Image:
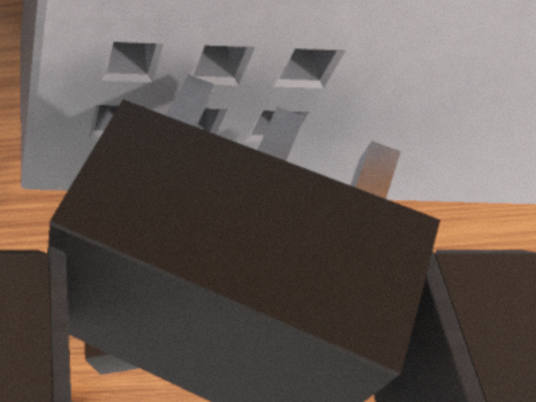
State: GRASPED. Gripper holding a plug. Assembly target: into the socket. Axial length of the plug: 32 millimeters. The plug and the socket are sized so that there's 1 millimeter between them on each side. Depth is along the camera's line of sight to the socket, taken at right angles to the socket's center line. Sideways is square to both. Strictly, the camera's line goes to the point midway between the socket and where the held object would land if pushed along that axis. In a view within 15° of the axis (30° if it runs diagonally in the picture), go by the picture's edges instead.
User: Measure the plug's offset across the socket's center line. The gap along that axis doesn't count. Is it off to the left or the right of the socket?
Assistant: right
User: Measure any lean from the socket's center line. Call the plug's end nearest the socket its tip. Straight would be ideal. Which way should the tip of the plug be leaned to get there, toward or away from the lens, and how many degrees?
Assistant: Toward the lens, 12°
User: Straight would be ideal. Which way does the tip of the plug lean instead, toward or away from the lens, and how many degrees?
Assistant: Away from the lens, 12°
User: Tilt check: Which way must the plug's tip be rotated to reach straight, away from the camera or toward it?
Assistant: The tip must be rotated 12° toward the camera.
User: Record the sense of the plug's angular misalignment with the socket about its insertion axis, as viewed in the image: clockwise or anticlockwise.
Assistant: anticlockwise
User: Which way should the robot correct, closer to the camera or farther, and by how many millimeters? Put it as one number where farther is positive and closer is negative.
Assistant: -4 mm
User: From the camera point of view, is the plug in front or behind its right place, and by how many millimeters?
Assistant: Behind, 4 mm
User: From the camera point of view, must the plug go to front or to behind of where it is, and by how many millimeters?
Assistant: To front, 4 mm
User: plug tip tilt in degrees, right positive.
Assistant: 25
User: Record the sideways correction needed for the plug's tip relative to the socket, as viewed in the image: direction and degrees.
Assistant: Left, 25°
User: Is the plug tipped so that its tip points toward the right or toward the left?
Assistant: Its tip points toward the right.
